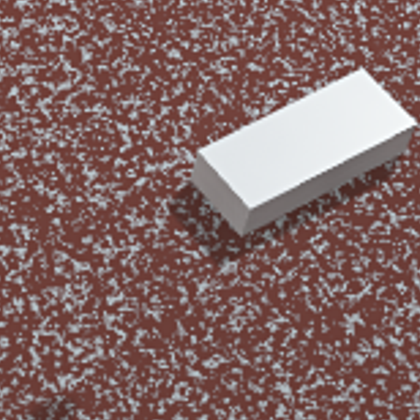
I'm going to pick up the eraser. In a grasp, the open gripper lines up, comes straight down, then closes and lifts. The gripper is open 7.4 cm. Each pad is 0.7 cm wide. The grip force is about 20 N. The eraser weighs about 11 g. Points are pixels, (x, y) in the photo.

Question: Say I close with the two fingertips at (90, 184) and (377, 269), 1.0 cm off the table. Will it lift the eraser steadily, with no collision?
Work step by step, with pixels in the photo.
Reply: Way in: clear.
Between the pads: nothing. They close 0.2 cm to the side of it.
Answer: No
